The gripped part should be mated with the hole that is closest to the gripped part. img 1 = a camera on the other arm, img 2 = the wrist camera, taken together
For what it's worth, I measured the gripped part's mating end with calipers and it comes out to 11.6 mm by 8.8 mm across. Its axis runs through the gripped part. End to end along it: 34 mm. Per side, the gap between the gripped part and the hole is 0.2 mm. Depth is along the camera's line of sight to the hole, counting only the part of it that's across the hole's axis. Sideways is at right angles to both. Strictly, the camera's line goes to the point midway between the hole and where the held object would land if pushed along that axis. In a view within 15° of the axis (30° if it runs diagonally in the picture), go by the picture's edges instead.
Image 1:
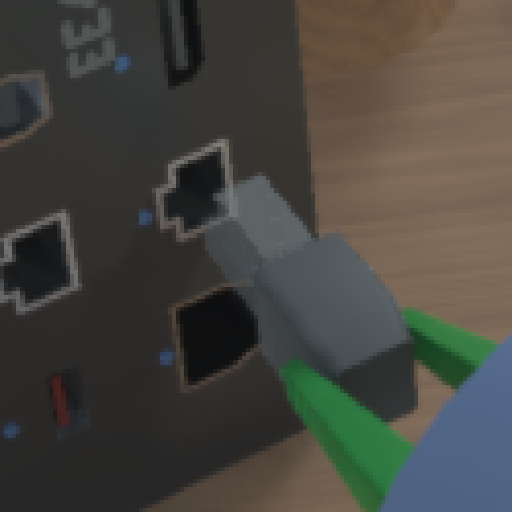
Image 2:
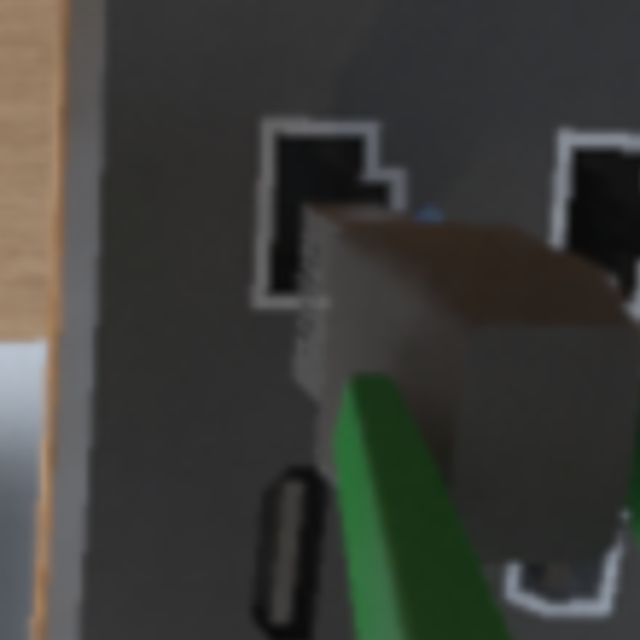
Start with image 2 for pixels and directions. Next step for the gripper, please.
Shift the gripped part 1 mm to the right and 3 mm toward the top of the picture. Then guide it straight in.
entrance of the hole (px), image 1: (202, 190)
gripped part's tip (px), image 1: (241, 216)
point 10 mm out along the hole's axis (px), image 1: (239, 236)
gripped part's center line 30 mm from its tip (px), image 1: (361, 370)
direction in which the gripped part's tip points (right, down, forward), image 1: [-0.45, -0.50, 0.74]
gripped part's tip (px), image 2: (345, 292)
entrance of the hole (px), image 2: (316, 216)
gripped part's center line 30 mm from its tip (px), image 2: (516, 423)
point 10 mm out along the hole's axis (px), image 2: (355, 242)
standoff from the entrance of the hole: 10 mm
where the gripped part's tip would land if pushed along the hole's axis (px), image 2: (306, 261)
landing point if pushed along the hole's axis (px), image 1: (203, 170)
